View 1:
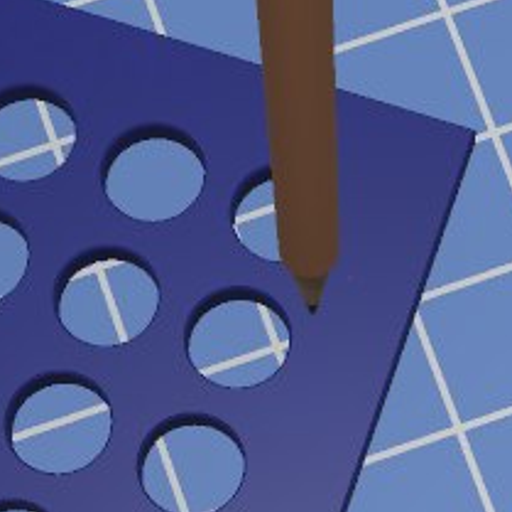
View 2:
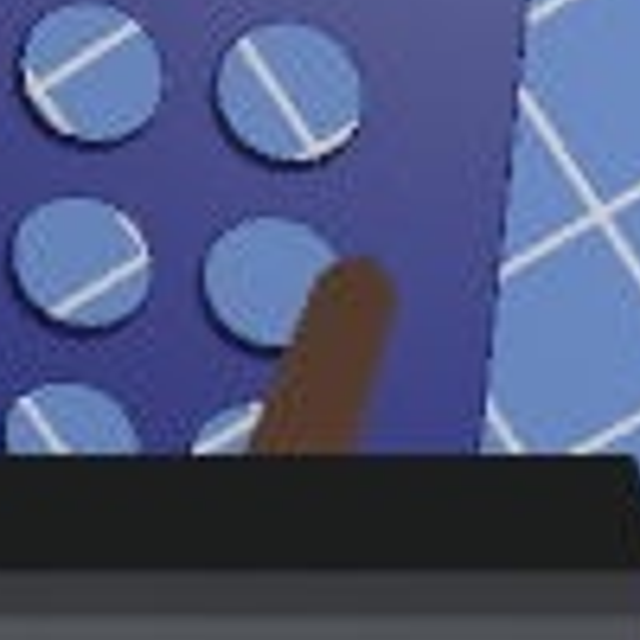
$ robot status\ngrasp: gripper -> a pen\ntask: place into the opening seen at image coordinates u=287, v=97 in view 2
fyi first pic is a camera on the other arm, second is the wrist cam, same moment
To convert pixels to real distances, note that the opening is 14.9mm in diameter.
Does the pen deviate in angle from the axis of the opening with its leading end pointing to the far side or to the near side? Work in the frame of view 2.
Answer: far side
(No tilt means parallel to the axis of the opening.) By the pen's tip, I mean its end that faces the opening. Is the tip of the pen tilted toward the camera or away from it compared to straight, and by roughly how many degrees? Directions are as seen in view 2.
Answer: Away from the camera, 3°
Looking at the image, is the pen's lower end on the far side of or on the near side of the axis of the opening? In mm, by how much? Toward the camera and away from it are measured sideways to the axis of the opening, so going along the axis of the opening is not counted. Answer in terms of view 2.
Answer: far side, 11.5 mm
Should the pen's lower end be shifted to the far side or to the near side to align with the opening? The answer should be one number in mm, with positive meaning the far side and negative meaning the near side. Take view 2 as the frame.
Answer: -11.5
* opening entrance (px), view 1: (283, 212)
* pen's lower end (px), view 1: (312, 311)
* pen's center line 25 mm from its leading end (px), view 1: (307, 219)
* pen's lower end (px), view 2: (368, 257)
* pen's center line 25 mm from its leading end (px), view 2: (346, 322)
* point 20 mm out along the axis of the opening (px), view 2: (263, 148)
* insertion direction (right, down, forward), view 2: [0.14, -0.31, 0.94]
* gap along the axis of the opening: 3.4 mm
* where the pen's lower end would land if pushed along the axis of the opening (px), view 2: (371, 247)
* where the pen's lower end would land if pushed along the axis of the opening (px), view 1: (313, 321)
